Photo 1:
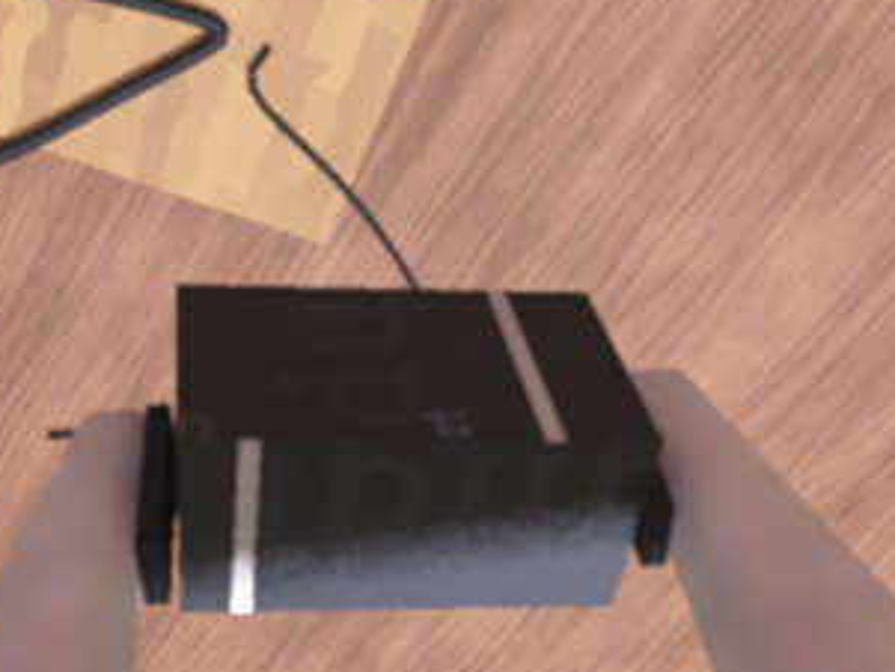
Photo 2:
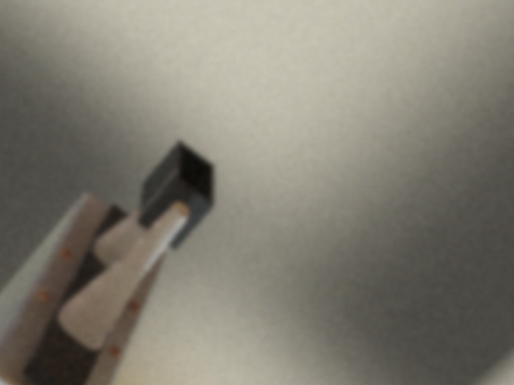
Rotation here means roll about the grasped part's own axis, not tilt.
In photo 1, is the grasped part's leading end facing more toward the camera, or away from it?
away

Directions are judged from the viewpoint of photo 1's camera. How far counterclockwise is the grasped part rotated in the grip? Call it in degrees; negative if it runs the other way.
-7.8

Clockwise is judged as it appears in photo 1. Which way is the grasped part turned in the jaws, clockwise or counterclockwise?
clockwise

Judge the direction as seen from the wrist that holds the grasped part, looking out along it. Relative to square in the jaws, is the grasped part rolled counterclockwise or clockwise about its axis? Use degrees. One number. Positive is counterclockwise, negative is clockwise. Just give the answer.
-7.8
